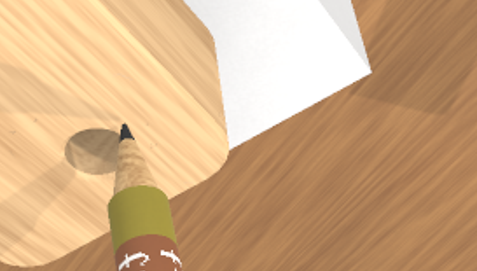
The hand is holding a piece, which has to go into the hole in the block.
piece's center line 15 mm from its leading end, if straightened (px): [127, 193]
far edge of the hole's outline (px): [98, 178]
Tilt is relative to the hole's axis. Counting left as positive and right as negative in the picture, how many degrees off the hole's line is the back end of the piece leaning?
-5°
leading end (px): [124, 125]
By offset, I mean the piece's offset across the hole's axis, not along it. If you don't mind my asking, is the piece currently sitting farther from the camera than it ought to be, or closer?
closer
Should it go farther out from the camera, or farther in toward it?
Farther out from the camera, 7.6 mm.
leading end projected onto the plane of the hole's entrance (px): [124, 121]
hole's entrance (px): [97, 155]
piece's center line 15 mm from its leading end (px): [136, 196]
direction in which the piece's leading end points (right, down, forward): [-0.20, -0.78, 0.59]
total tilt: 6°
